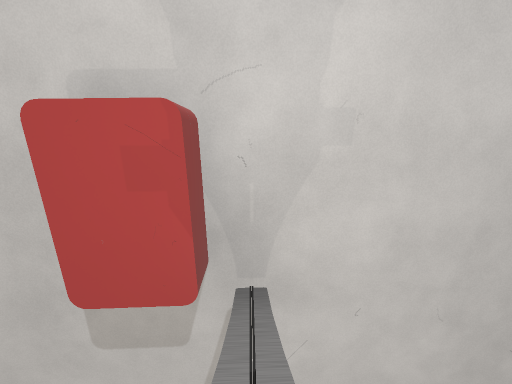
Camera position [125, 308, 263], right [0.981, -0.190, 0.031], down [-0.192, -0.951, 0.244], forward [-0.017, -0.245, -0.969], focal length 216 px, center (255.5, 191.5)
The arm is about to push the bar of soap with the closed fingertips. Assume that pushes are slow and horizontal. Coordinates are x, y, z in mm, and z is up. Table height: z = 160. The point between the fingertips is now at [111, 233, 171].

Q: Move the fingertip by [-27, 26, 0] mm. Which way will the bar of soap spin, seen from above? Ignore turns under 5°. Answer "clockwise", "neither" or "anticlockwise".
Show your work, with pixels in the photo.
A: The push goes from [251, 294] to [183, 258].
In the photo, it goes mostly left.
The center of mass is at [135, 205].
The push's line passes below the center of mass.
Pushing left, below the center of mass, turns it clockwise.
Answer: clockwise
